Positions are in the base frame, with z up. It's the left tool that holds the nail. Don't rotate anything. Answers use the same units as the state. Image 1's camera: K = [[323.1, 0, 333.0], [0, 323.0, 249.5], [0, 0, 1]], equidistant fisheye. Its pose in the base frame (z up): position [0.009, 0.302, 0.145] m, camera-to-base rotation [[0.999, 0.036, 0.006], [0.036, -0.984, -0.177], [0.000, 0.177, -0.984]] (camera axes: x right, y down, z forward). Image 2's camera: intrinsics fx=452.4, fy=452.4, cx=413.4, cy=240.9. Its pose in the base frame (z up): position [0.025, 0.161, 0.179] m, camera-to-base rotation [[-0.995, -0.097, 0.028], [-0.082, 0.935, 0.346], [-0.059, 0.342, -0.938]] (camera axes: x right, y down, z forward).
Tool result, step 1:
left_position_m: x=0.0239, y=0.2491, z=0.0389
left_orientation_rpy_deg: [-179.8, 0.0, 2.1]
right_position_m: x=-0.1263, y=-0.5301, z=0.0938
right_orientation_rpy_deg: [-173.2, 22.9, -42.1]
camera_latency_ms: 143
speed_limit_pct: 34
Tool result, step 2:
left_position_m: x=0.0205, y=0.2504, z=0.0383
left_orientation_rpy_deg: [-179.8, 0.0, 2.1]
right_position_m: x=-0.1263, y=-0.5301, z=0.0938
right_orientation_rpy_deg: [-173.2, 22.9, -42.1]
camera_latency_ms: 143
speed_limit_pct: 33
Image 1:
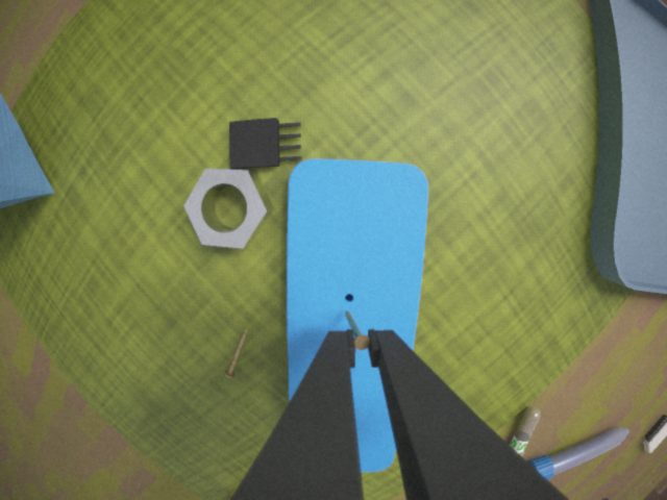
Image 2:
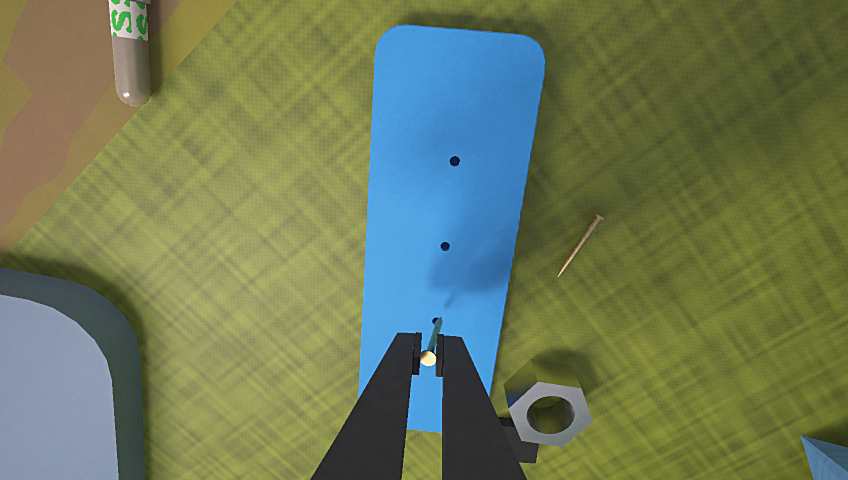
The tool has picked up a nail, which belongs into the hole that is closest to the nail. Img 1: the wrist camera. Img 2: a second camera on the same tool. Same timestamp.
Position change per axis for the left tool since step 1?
x=-0.0034, y=0.0013, z=-0.0006
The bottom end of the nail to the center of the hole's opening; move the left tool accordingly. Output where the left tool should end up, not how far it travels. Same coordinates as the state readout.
x=0.0218, y=0.2549, z=0.0344
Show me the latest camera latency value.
143 ms
